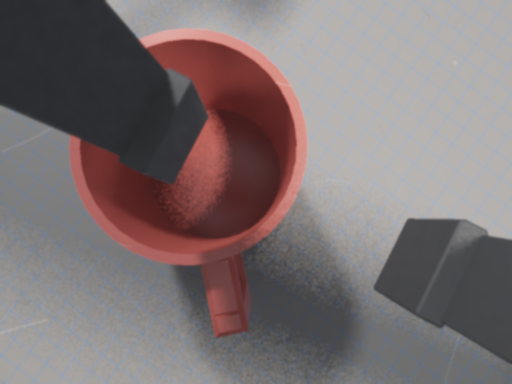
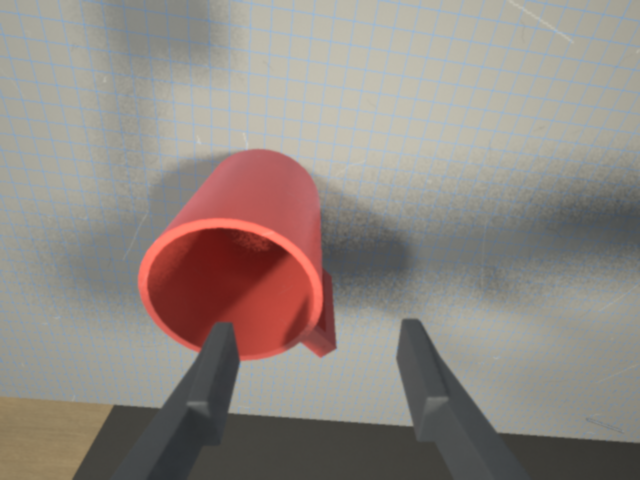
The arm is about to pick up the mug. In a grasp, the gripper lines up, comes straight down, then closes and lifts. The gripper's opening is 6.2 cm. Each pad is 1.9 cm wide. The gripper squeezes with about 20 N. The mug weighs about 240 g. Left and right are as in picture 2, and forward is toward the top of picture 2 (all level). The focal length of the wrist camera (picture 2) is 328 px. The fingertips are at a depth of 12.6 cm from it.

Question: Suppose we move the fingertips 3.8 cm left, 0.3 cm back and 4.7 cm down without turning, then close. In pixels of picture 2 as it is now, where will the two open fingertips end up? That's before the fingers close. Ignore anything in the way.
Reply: (182, 275) and (303, 273)

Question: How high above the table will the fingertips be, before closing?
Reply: 7.5 cm

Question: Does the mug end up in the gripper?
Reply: No.

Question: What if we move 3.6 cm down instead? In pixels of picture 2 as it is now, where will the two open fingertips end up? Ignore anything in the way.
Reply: (252, 283) and (381, 281)

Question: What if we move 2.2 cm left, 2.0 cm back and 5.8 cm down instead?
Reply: (223, 288) and (332, 286)

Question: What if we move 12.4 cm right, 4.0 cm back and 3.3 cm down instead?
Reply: (491, 345) and (607, 343)

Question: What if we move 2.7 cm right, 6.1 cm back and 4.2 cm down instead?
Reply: (311, 359) and (416, 357)

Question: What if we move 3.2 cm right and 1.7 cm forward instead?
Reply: (320, 308) and (492, 304)

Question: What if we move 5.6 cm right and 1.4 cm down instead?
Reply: (377, 315) and (523, 312)

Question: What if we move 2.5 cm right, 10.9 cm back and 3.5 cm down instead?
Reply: (308, 419) and (404, 417)

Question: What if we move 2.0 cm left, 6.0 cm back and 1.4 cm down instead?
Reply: (217, 404) and (338, 402)
